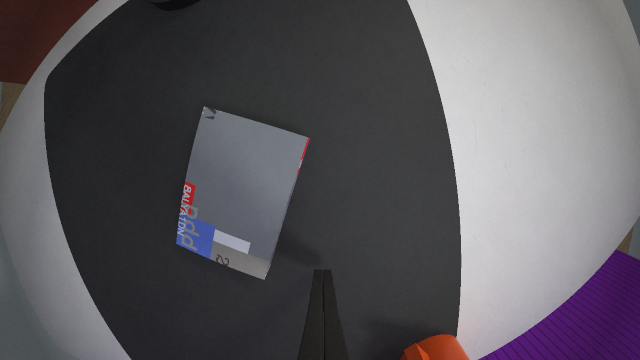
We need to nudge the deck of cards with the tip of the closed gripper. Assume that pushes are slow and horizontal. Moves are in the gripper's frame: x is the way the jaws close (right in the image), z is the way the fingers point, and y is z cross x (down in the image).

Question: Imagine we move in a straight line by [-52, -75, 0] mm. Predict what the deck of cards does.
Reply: It slides, and turns counterclockwise by about 25° (seen from above).

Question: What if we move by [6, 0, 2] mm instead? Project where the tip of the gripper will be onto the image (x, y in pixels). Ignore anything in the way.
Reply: [330, 272]

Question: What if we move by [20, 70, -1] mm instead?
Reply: [347, 342]
